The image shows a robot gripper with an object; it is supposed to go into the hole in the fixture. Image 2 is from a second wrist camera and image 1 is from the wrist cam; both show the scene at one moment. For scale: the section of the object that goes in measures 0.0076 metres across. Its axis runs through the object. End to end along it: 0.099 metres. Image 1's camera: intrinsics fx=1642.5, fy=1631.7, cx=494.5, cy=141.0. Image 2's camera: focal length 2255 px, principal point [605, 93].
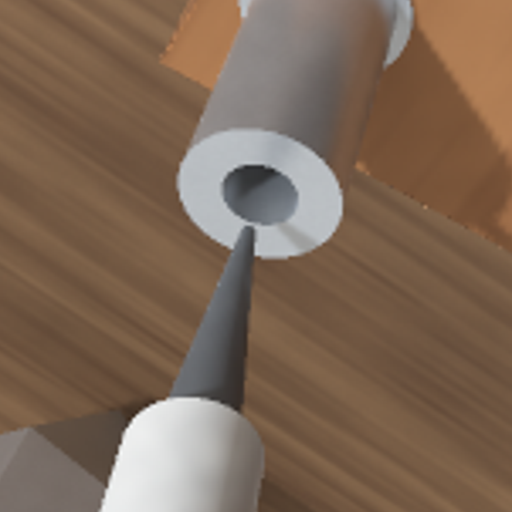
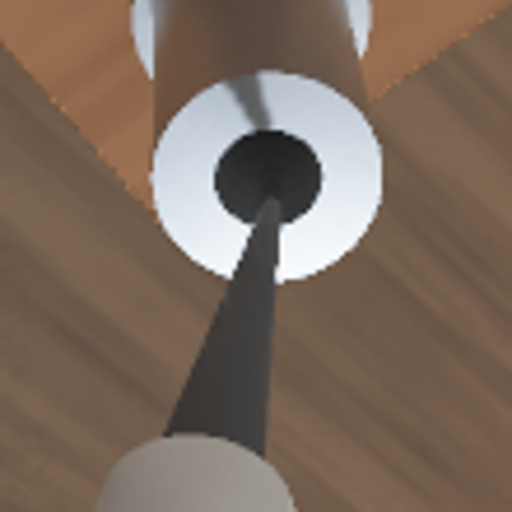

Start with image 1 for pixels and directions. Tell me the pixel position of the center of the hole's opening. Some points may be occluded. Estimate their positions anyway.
[260, 195]

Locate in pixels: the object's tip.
[248, 231]

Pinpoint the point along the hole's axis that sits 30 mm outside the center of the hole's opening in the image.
[189, 396]

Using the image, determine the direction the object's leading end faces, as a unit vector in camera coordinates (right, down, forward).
[-0.01, -0.47, 0.88]

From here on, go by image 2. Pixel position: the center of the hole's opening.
[268, 179]

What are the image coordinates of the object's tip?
[272, 207]

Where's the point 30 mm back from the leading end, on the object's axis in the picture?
[214, 445]

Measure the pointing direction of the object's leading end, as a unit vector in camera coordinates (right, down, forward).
[-0.01, -0.47, 0.88]

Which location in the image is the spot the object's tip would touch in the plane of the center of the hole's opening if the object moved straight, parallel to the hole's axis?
[269, 176]

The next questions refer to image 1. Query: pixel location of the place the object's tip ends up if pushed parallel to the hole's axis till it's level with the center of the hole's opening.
[260, 196]

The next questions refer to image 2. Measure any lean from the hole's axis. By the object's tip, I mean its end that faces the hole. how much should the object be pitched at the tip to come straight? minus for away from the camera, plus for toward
-6°

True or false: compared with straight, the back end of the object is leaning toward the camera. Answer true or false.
false

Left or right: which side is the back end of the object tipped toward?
Left

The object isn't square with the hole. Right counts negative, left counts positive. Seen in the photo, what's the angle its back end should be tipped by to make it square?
-10°
